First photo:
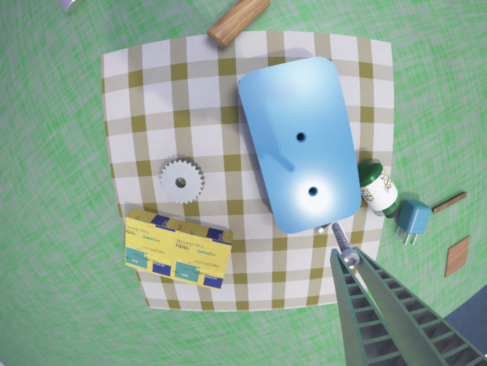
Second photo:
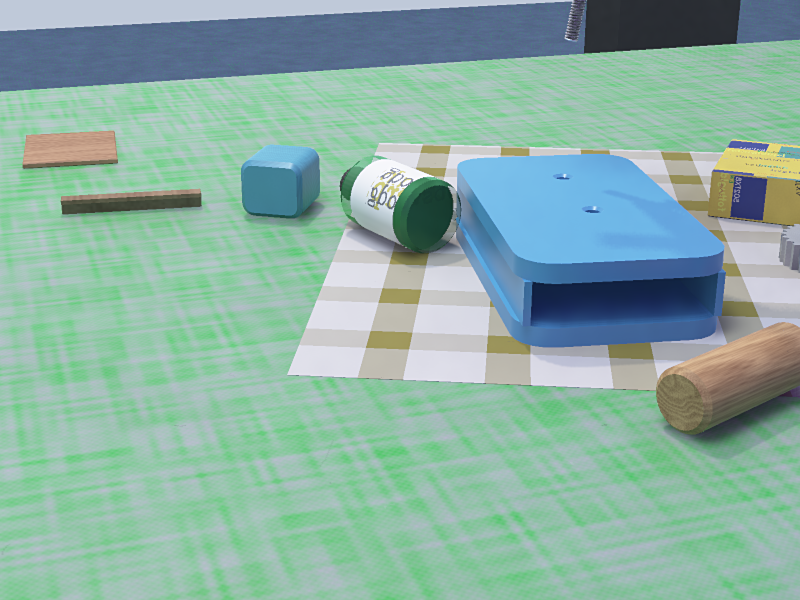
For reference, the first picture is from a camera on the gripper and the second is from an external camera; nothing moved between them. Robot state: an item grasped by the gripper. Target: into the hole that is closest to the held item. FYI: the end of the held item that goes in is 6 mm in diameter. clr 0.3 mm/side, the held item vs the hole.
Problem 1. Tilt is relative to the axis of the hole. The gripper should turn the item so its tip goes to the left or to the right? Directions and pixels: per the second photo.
So the tip goes to the right.
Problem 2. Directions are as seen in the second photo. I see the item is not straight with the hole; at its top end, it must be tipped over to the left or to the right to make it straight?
It must be tipped to the left.
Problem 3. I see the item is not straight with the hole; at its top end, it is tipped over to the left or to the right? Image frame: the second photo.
It is tipped to the right.
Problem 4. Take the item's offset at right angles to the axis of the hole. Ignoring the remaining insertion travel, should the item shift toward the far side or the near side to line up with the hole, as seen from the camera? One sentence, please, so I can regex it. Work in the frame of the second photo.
It should shift toward the near side.
